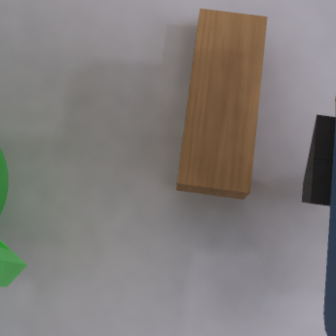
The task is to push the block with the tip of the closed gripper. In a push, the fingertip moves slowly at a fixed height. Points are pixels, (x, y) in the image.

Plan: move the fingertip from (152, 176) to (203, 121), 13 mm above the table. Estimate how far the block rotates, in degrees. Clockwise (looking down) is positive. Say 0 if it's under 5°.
-18
